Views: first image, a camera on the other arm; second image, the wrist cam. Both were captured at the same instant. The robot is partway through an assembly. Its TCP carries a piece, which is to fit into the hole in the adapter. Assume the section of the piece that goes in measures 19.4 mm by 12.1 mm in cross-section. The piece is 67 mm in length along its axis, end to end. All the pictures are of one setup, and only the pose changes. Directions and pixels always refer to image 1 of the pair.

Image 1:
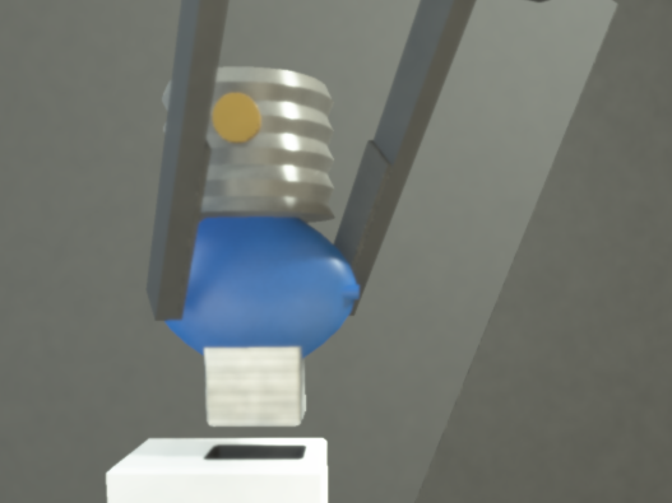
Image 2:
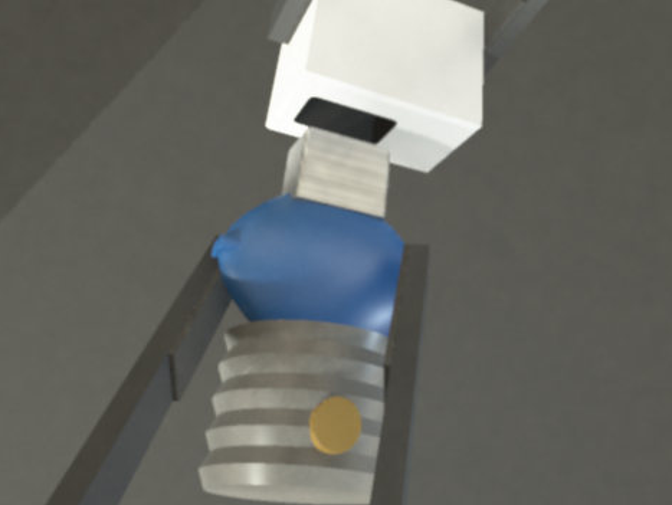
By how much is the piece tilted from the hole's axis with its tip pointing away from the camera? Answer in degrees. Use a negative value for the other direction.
0
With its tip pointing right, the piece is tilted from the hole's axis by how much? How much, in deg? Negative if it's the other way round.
0
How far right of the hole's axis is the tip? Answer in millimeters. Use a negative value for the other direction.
0
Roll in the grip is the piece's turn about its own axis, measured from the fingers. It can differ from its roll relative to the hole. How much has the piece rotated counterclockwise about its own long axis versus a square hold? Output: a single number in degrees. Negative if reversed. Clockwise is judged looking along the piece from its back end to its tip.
-28
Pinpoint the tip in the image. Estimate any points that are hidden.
(257, 420)

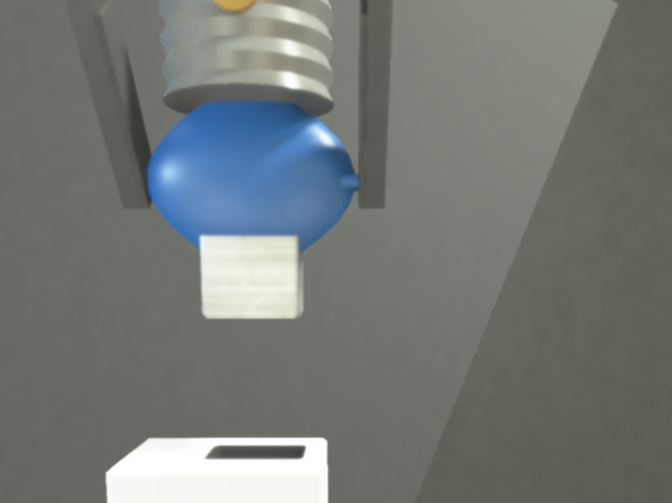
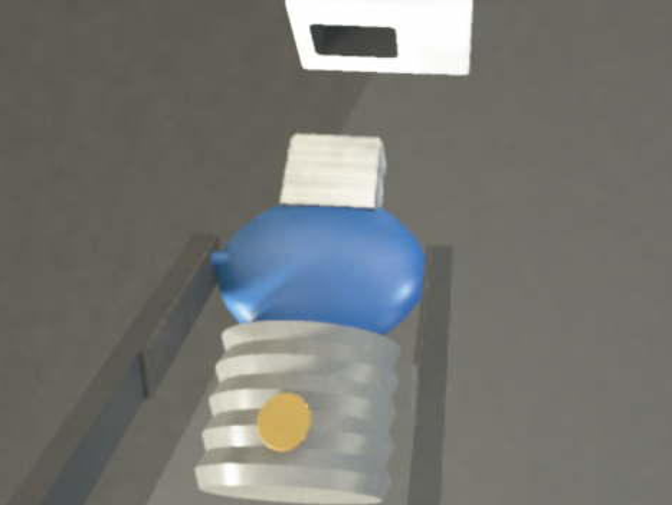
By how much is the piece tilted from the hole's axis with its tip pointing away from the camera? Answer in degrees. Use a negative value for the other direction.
0
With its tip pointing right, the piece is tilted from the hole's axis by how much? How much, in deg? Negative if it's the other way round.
0
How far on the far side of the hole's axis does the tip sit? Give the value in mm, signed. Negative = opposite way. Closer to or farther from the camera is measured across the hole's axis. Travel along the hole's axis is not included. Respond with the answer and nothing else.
0
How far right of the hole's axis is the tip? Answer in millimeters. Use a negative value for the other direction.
0
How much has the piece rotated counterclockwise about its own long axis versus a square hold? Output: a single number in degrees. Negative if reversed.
0
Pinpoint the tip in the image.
(254, 316)

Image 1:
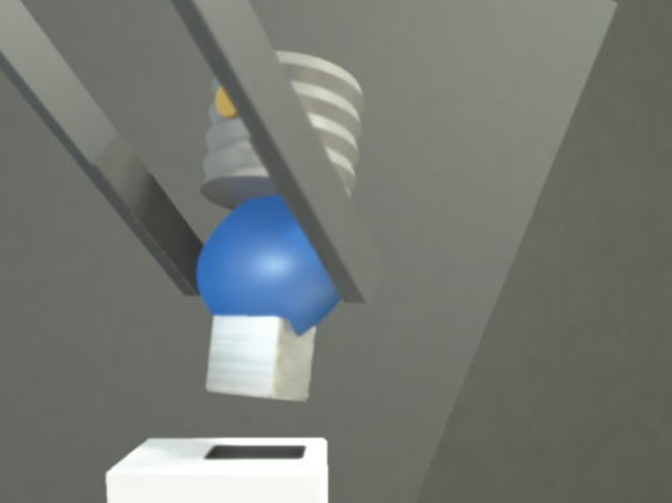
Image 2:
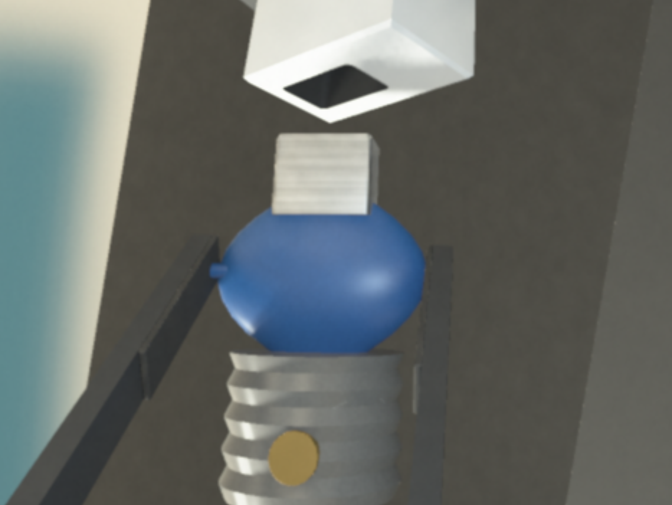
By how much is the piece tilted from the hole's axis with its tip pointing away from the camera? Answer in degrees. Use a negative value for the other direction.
-9
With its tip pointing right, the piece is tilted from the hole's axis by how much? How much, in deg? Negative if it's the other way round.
-7
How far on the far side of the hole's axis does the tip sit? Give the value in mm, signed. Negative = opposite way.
0
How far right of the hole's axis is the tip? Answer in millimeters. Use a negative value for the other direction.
0
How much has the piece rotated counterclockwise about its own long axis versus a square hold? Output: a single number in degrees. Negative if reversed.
2
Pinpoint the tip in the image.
(255, 396)

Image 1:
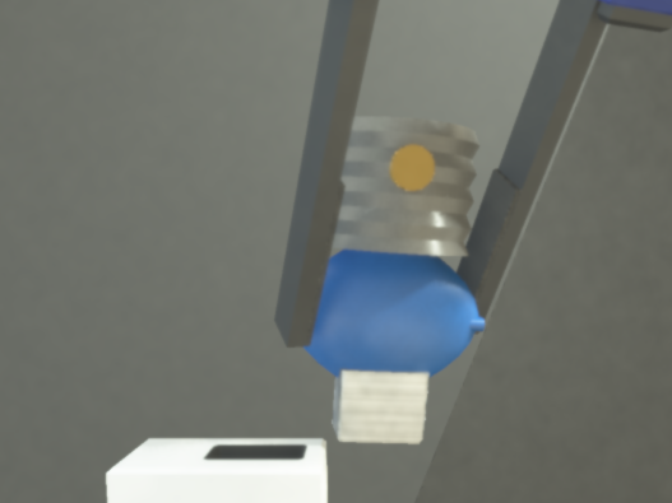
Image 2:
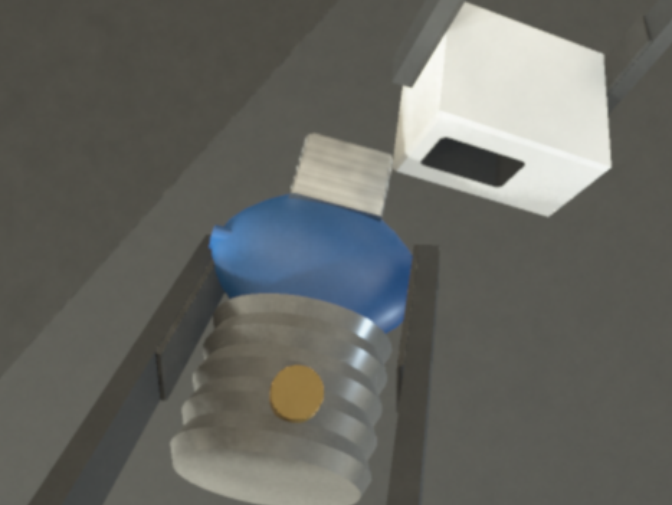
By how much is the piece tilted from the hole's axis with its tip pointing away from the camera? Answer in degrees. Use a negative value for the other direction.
4
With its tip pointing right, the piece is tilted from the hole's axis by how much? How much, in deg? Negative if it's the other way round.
-4
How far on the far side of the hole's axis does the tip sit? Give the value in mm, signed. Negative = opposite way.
10
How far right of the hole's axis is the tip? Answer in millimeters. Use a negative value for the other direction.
26
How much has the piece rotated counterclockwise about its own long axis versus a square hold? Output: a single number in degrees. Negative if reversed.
-17
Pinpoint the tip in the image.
(376, 434)

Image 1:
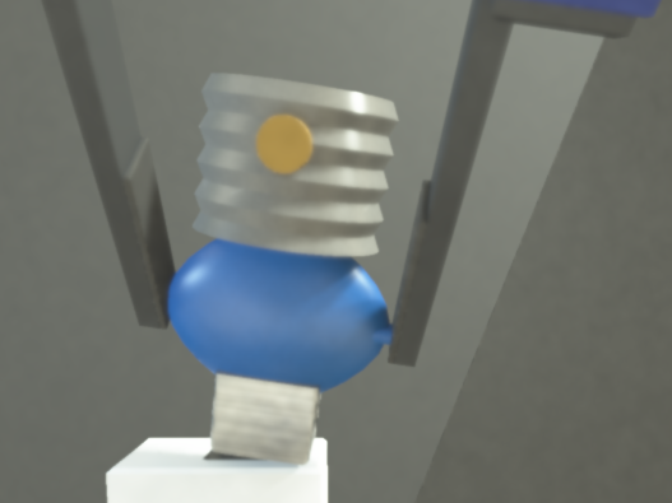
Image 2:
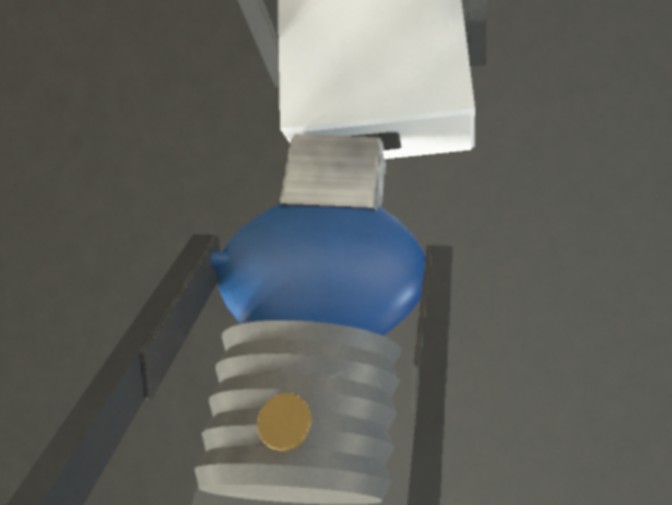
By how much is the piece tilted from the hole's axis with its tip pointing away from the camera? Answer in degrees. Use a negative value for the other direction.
12
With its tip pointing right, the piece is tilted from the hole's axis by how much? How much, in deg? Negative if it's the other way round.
-7
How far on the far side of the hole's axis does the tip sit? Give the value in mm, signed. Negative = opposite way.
-9
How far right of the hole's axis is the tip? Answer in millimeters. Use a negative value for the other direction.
1
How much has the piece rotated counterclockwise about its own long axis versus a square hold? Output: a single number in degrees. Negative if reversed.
0
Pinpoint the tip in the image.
(263, 446)

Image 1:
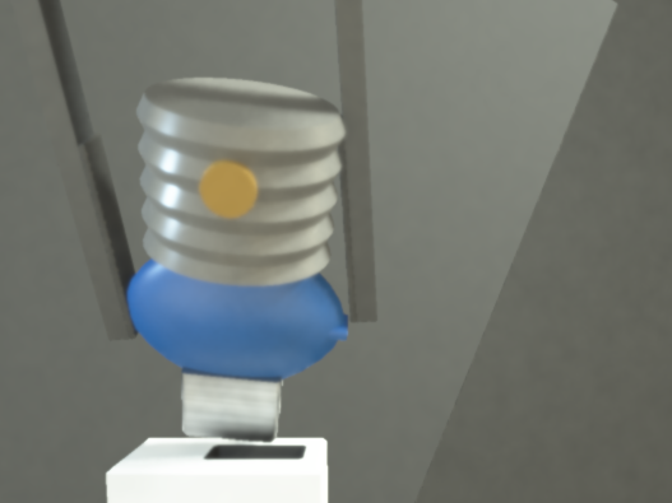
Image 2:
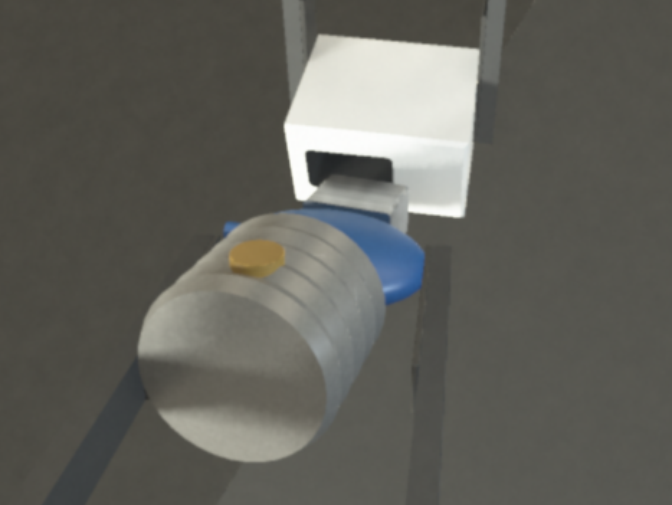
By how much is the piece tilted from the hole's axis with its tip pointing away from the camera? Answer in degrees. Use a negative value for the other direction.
27
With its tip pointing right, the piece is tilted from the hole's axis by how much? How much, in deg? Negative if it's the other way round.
-3
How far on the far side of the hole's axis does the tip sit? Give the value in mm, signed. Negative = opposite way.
4
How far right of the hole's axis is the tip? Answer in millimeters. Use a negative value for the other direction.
-5
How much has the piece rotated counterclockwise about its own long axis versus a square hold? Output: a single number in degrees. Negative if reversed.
-2
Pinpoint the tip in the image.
(232, 422)
